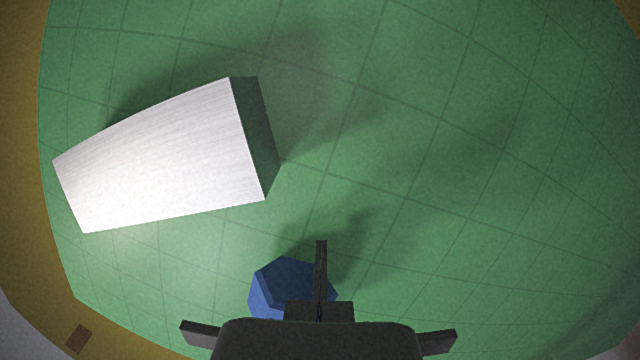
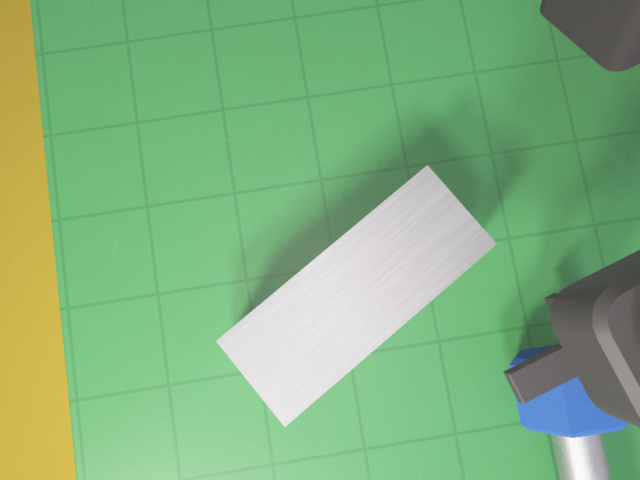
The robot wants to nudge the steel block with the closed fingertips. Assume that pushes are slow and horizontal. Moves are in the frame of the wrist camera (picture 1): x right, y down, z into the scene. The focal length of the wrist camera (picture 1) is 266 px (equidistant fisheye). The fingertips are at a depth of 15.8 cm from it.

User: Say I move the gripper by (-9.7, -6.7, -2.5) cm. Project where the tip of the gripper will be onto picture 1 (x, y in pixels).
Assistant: (154, 142)

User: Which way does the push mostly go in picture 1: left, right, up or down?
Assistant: left

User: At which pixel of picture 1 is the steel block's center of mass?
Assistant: (151, 161)

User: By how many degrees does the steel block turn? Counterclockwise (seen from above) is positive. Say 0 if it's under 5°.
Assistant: 30
